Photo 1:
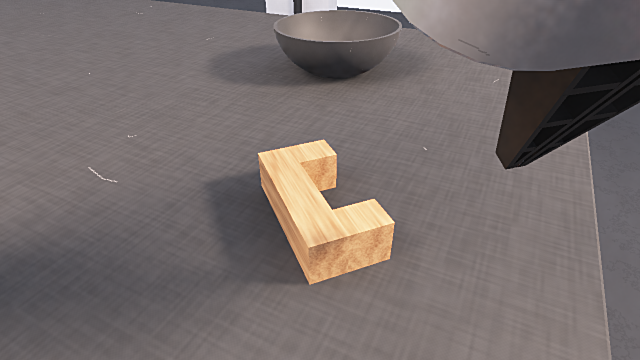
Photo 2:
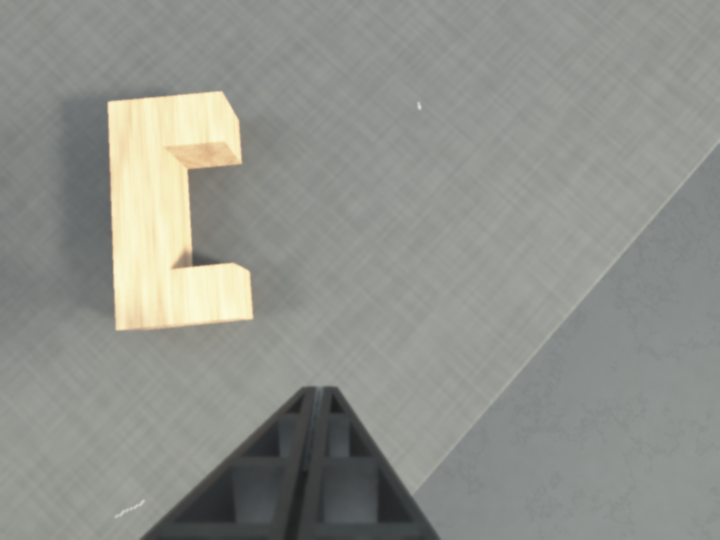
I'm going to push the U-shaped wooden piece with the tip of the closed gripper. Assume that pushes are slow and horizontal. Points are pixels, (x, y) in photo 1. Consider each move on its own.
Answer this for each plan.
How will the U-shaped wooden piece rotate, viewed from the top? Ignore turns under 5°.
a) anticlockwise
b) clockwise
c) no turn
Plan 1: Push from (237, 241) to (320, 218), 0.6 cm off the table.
a
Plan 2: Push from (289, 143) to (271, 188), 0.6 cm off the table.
a
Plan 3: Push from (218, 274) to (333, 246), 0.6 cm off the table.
a
